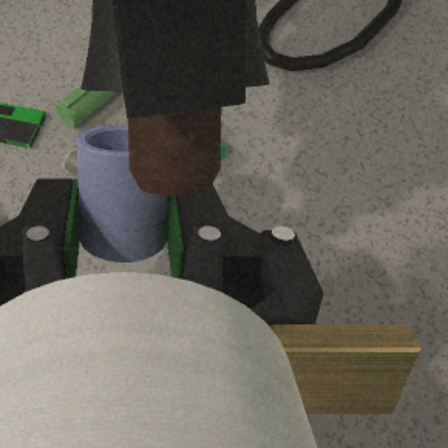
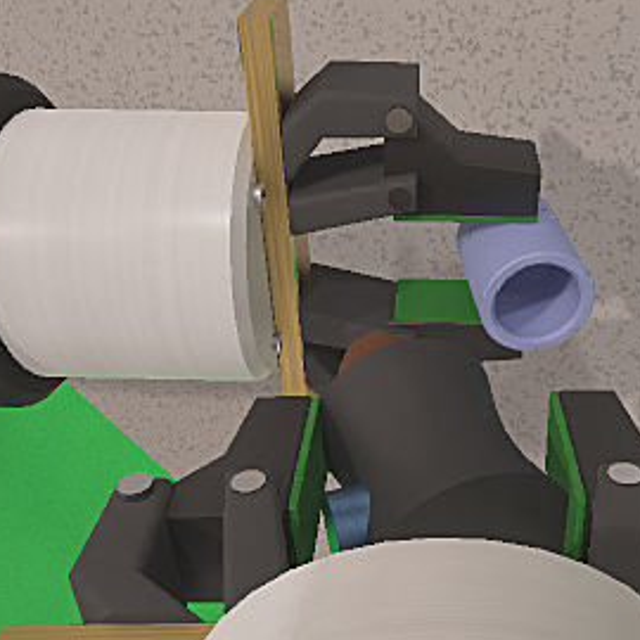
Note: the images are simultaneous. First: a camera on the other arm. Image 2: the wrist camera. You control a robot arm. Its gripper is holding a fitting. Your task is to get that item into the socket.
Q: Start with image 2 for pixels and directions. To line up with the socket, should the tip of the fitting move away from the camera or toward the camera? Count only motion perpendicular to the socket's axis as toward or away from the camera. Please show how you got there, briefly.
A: Image 2: tip at x=376, y=360, socket at x=538, y=304
Image 1: tip at x=174, y=186, socket at x=123, y=137
Let g be the gap along the axis, d the offset away from image 2's camera, and s the offset to the right in image 2
s ≈ -32.7 mm
In image 2 it looks -3.2 mm out along the axis: 0.6 g + 0.79 d + 0.14 s = -3.2
In image 1 it looks -8.8 mm out along the axis: 0.95 g + 0.09 d + 0.31 s = -8.8
Solving: g = 1.3 mm, d = 0.7 mm
Final answer: Toward
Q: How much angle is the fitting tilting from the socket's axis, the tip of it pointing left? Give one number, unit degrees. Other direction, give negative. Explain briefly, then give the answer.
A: Tip at x=376, y=360
30 mm back along its center line: x=426, y=462
If it were straight, that would be at x=392, y=471
The difference has a component of 34.9 px right
At about 6.15 px/mm, that's 34.9 / 6.15 = 5.7 mm
Its rear end leans asin(5.7 / 30) = 11° that way, so its tip points left
Final answer: 11
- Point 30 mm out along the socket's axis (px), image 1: x=123, y=6
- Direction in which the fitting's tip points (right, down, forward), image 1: [0.03, 0.98, 0.20]
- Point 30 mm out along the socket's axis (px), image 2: x=584, y=406
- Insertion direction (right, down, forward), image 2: [-0.14, -0.59, 0.79]
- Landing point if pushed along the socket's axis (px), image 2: x=375, y=356
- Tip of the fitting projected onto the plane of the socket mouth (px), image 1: x=174, y=193
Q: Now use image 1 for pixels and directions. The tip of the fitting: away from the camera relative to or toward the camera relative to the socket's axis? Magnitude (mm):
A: Toward, 30.9 mm
